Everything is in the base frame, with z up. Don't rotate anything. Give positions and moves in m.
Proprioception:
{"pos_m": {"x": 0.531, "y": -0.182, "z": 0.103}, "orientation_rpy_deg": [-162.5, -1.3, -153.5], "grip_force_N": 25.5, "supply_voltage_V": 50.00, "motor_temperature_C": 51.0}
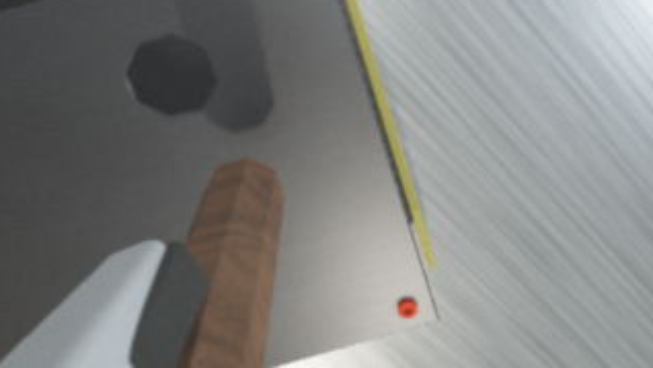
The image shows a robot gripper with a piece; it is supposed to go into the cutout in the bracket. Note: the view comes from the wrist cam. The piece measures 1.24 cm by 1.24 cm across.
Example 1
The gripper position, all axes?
{"x": 0.531, "y": -0.182, "z": 0.103}
